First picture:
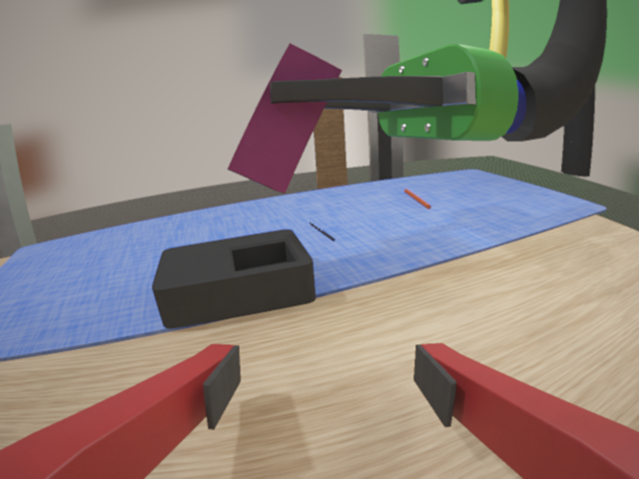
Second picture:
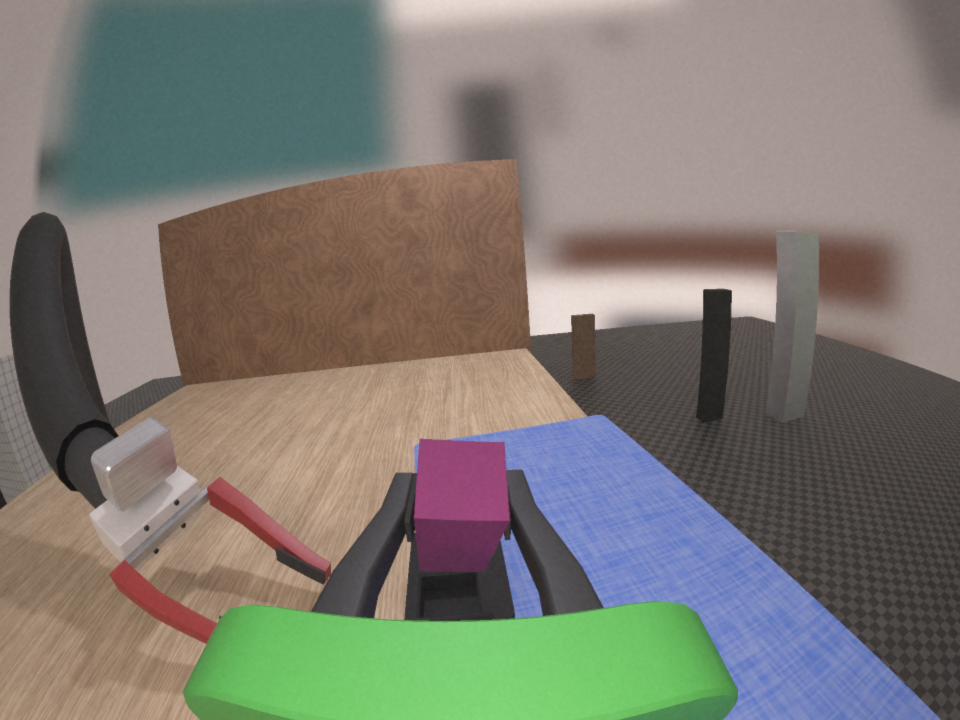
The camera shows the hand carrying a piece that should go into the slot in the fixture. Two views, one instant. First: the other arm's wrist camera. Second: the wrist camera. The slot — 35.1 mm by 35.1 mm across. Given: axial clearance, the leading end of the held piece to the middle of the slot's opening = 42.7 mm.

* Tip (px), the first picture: (253, 180)
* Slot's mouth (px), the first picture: (261, 253)
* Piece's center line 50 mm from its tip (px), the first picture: (289, 104)
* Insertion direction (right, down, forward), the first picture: [0.06, 0.93, 0.36]
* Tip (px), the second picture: (452, 542)
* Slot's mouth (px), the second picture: (448, 592)
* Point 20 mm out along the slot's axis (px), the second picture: (443, 570)
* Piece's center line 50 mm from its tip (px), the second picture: (457, 507)
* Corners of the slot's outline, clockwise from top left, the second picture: (420, 575), (475, 570), (479, 611), (418, 615)
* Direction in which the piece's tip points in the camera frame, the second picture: [-0.11, 0.69, 0.71]
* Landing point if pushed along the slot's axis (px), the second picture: (461, 593)
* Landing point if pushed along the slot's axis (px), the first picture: (262, 248)

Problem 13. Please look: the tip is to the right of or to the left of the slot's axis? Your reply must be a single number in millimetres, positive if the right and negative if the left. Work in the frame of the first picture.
0.7

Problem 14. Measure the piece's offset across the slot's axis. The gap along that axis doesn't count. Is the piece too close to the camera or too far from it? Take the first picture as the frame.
Too far

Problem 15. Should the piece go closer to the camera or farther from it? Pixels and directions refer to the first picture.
Closer

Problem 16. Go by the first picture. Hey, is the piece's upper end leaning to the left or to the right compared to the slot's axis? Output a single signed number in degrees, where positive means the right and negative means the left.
30.5

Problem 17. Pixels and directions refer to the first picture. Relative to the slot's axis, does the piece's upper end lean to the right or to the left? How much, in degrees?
Right, 30.5°

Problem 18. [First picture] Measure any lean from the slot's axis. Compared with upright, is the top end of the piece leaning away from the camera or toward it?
away

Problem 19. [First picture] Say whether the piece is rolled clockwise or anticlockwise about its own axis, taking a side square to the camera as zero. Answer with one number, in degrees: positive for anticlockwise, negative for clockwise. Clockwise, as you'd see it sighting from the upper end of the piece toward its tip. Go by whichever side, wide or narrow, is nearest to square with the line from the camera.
5.0

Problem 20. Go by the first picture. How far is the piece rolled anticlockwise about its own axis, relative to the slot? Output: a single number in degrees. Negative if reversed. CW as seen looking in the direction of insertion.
-3.0

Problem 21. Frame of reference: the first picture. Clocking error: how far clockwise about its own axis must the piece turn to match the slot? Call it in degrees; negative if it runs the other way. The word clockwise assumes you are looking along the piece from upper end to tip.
-3.0
